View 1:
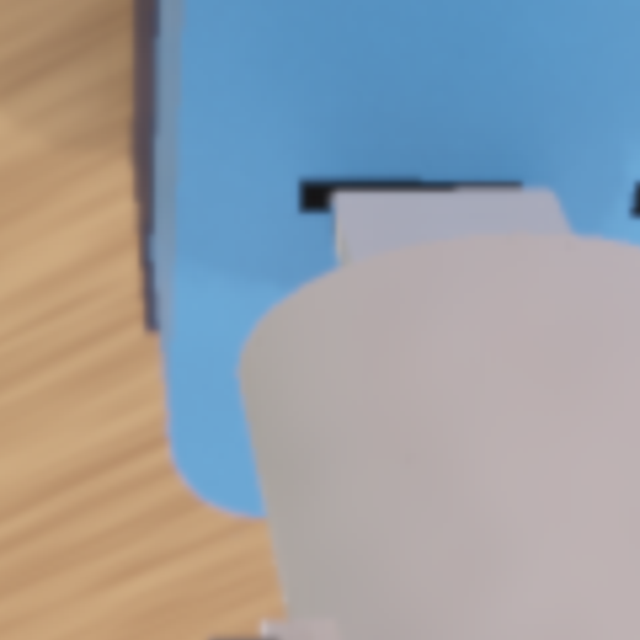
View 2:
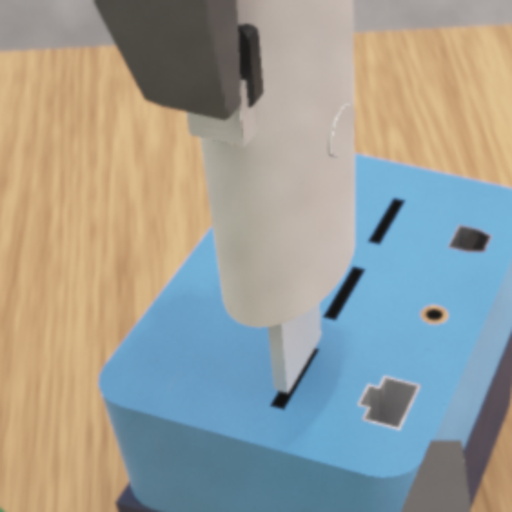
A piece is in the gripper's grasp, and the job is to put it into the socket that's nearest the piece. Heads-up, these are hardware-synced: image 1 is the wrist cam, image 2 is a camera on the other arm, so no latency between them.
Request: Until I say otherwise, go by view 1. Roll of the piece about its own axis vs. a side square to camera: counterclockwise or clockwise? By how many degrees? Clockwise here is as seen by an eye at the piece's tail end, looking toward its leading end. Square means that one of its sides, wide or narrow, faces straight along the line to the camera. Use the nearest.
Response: 24 degrees clockwise
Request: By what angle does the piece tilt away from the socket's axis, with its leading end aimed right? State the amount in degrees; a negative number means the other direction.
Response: -2
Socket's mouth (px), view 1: (410, 197)
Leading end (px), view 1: (439, 206)
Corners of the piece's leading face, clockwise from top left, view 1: (336, 192), (545, 189), (541, 219), (334, 223)
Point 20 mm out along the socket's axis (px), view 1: (446, 320)
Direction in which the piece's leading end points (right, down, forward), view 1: [-0.10, -0.65, 0.76]
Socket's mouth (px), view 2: (295, 376)
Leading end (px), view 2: (298, 363)
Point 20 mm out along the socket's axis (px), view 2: (287, 299)
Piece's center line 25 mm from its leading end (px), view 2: (290, 259)
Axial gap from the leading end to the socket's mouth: 1.7 mm
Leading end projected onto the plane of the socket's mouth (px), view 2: (298, 369)
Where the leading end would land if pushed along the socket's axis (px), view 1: (436, 196)
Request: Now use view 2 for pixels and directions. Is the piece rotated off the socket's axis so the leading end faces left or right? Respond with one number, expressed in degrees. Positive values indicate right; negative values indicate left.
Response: -1
